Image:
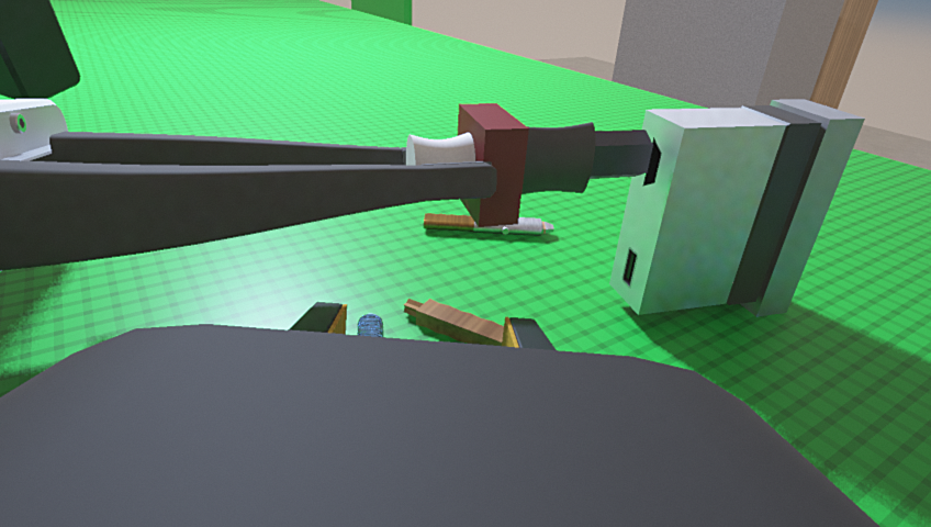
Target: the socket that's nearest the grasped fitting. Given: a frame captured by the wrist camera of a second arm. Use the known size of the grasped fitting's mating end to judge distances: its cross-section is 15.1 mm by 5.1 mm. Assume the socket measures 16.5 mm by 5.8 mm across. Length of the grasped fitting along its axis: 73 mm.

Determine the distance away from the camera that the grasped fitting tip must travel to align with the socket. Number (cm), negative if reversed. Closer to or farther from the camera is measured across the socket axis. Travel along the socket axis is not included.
0.19

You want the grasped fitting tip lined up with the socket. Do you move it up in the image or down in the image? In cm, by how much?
down, 0.28 cm

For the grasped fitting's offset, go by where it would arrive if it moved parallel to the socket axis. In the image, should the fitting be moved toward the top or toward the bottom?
Bottom

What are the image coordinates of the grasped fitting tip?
[645, 156]

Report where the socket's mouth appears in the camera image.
[653, 165]

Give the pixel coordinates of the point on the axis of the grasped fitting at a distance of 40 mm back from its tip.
[523, 161]

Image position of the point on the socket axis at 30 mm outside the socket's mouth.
[564, 169]

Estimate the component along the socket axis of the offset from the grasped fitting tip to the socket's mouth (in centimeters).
0.39 cm

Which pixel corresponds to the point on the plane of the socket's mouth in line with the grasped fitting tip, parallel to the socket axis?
[656, 155]

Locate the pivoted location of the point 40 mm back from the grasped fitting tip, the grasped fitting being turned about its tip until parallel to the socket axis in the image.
[523, 161]
